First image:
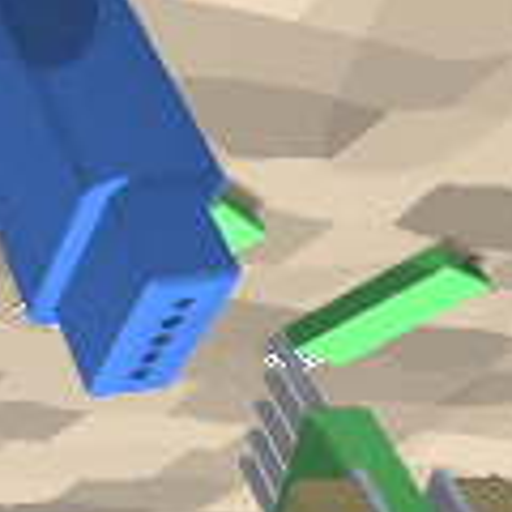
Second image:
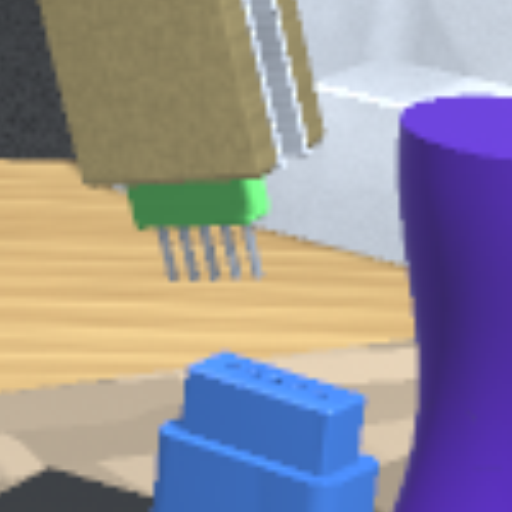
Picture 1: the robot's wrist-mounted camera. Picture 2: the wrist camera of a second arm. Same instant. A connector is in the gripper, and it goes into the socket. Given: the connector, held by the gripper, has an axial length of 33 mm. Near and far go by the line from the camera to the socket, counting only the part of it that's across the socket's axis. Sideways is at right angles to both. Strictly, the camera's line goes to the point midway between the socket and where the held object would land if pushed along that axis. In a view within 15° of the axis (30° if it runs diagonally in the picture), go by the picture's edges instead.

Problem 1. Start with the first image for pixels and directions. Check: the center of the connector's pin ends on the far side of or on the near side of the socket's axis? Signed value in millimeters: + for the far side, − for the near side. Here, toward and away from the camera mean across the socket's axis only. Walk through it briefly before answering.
The first image: tip at (262, 404), socket at (162, 340)
The second image: tip at (215, 278), socket at (275, 379)
Let g be the gap along the axis, d the offset away from the first image's camera, and s the offset to the right in the first image
s ≈ 4.0 mm
In the first image it looks 5.0 mm out along the axis: 0.93 g + 0.36 d - 0.01 s = 5.0
In the second image it looks -6.8 mm across the axis (right is positive): 1.0 d + 0.06 s = -6.8
Solving: g = 8.1 mm, d = -7.0 mm
So: -7.0

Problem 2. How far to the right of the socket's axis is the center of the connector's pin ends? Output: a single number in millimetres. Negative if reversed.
4.0

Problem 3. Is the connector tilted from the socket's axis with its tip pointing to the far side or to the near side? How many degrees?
18° to the far side
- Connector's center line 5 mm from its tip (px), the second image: (204, 230)
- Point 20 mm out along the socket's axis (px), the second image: (297, 181)
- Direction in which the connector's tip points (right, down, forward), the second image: [0.26, 0.92, 0.31]
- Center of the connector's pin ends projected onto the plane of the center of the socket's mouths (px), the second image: (207, 357)
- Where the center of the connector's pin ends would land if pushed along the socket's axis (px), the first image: (201, 281)

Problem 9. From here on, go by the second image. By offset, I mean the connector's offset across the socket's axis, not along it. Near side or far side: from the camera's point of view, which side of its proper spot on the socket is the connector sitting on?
Far side
